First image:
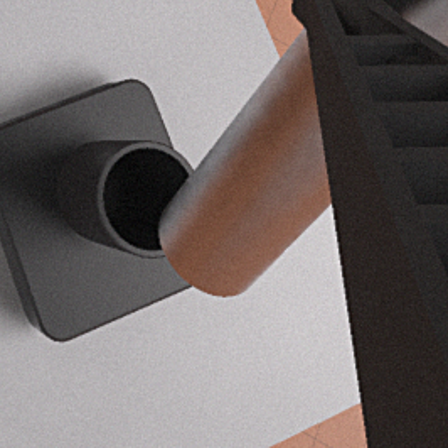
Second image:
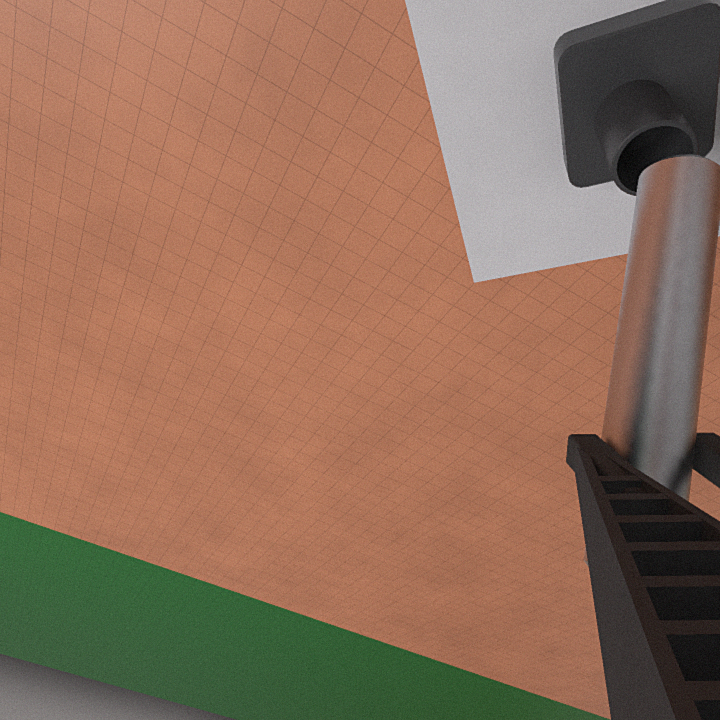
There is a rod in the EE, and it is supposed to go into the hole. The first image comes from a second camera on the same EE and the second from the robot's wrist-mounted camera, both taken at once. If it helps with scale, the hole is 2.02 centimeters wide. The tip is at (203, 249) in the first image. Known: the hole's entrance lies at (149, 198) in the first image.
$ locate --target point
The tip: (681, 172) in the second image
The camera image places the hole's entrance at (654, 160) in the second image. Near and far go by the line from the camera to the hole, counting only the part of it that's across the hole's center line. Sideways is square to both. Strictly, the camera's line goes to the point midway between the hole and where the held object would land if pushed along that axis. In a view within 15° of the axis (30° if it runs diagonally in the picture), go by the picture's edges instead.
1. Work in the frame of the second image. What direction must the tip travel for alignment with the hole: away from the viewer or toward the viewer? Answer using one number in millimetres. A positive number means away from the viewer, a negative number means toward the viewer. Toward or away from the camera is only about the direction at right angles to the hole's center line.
7
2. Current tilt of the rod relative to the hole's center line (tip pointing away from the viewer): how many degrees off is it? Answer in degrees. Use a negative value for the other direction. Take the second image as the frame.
-20
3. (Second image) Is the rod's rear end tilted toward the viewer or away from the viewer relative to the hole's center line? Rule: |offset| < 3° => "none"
away
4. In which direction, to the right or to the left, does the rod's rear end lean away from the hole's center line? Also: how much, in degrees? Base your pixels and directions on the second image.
left, 26°
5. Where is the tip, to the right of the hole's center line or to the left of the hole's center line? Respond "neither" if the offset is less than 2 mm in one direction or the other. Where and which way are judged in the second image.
right
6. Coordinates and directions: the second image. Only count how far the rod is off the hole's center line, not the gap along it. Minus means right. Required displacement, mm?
4 mm
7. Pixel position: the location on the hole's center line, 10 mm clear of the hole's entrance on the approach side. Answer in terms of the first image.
(167, 201)
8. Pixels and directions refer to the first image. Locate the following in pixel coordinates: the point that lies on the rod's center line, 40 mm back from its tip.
(309, 127)
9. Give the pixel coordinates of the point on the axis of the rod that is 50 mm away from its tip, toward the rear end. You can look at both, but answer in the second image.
(657, 360)
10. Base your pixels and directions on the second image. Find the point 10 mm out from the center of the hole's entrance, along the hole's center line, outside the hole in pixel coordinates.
(662, 177)
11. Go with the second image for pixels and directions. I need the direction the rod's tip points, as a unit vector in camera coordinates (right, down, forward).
[0.23, -0.95, 0.21]
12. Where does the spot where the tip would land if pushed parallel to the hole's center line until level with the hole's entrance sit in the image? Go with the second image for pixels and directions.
(659, 134)
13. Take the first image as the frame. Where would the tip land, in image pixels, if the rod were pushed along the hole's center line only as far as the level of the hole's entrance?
(158, 237)
